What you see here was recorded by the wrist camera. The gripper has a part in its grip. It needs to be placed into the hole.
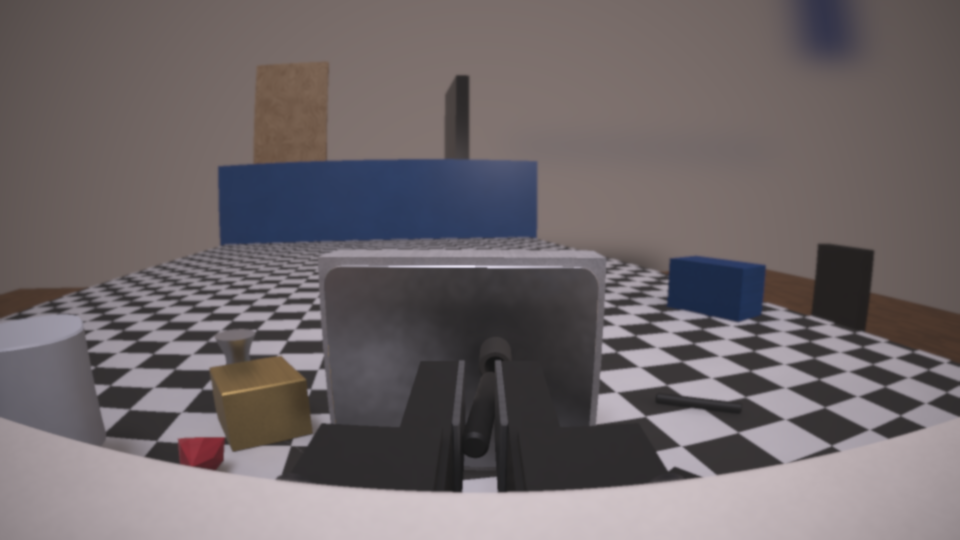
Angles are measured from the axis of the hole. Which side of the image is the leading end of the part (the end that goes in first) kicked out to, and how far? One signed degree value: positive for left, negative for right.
-3.5°
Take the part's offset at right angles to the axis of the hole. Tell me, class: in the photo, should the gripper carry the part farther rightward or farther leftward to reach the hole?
It should carry it farther rightward.
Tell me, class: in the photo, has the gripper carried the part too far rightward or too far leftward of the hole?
It has carried it too far leftward.
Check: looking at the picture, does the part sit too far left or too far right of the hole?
Too far left
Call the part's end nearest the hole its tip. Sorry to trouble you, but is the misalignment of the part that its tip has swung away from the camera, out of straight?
Yes
